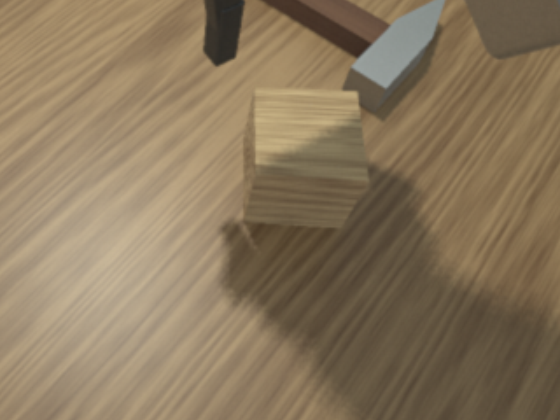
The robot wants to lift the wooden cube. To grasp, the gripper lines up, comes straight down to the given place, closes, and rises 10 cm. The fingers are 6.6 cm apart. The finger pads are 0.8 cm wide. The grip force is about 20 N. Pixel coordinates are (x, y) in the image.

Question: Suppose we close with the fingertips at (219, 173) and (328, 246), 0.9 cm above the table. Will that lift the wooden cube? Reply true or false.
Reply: false
